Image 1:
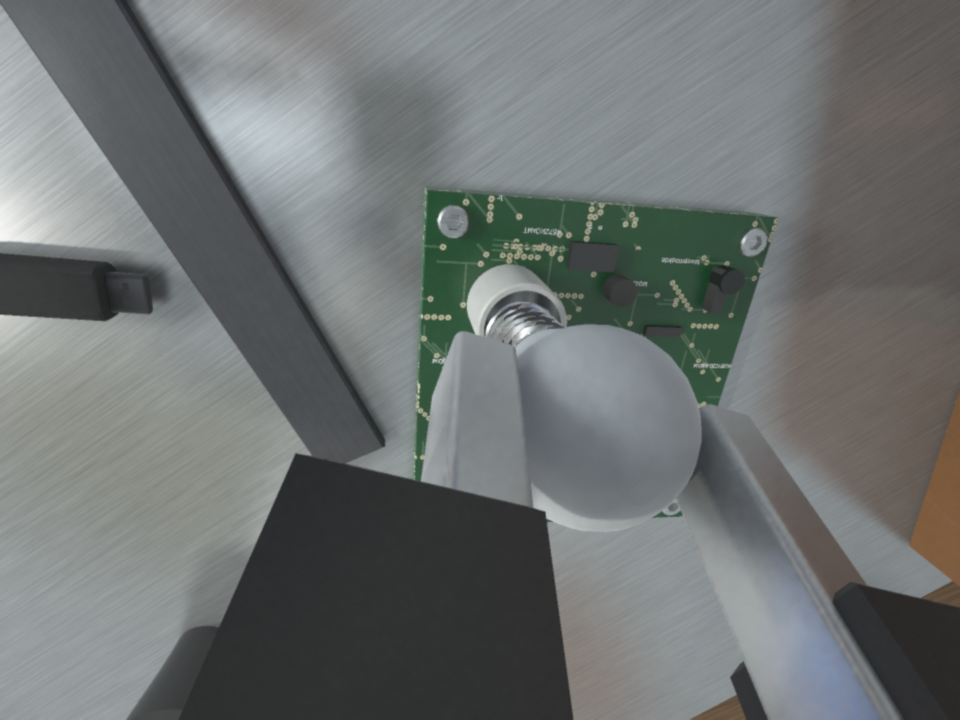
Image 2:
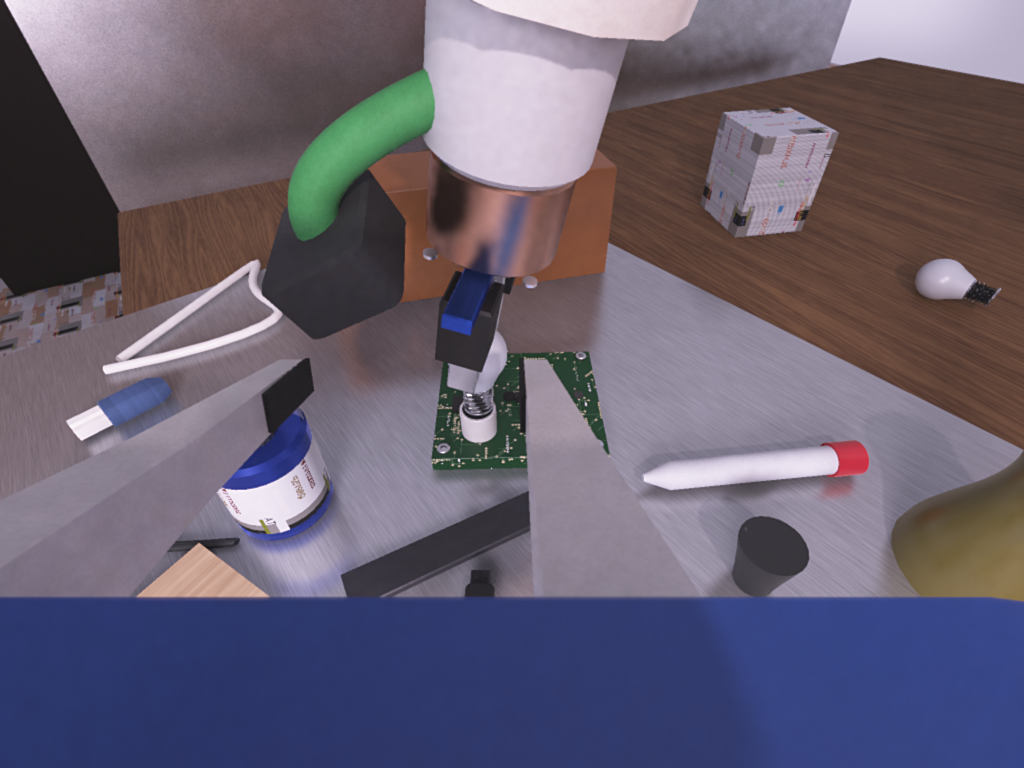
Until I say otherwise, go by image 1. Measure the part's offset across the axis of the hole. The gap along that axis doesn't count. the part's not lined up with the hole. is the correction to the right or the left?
to the right
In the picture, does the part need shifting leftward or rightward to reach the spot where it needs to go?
It needs shifting rightward.
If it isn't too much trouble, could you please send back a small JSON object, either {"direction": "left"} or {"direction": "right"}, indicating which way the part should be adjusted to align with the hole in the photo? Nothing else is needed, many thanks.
{"direction": "right"}
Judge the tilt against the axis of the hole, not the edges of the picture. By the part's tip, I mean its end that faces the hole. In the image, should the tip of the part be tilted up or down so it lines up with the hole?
down
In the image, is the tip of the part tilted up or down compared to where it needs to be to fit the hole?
up
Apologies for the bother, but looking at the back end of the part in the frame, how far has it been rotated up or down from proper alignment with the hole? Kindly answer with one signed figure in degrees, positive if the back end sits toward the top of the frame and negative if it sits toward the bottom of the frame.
-2°
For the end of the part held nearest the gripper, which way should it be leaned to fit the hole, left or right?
left
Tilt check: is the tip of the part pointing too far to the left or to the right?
left
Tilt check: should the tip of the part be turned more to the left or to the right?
right
